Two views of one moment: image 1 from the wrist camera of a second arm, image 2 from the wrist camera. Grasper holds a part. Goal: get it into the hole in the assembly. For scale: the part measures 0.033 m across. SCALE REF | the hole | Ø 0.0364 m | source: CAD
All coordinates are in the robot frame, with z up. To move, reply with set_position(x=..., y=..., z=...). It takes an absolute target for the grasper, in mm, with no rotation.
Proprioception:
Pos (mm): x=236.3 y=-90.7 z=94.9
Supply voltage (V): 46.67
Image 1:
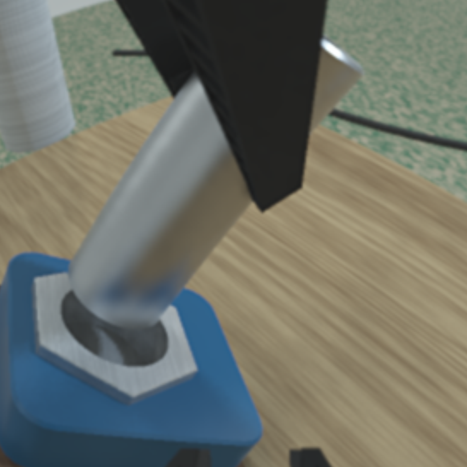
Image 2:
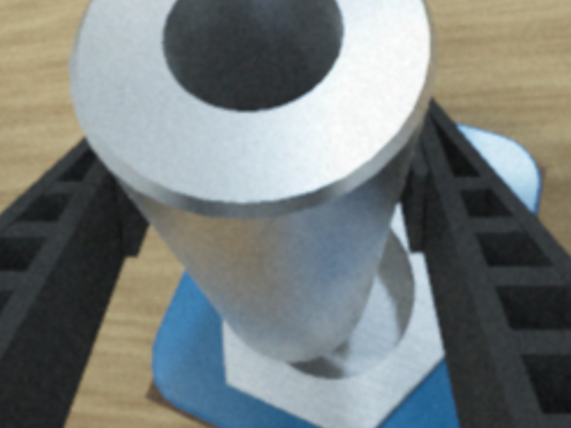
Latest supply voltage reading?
46.67 V
